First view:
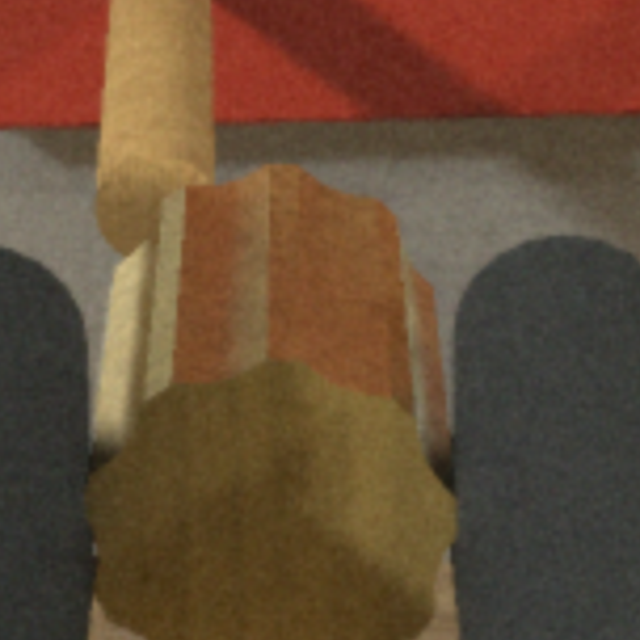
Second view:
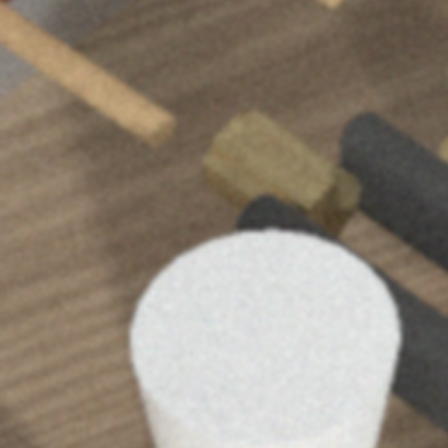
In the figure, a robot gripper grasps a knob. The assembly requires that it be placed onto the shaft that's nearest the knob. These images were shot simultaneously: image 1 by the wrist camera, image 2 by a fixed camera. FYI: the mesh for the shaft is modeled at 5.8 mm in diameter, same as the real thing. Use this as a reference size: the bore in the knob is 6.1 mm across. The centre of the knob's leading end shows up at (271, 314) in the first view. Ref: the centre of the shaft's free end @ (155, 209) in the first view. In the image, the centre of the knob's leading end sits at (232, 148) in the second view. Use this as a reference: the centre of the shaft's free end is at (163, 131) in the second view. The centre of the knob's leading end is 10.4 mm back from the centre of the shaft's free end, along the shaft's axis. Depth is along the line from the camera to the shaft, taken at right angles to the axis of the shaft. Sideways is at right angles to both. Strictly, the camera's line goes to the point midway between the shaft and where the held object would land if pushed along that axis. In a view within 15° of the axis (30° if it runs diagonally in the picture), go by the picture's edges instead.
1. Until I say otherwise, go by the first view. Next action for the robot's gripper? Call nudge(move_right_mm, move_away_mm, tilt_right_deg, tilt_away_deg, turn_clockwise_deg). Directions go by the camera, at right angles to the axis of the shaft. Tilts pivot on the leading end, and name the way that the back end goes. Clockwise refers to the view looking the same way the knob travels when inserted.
nudge(-5.3, -1.1, 2, 0, 0)
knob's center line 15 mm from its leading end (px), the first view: (270, 462)
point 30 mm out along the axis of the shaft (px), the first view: (146, 493)
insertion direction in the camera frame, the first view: [-0.05, -0.30, 0.95]
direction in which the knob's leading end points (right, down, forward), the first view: [-0.02, -0.30, 0.95]
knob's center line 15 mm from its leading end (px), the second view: (300, 196)
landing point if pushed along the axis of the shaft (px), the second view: (186, 117)
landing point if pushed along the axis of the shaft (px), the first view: (266, 227)
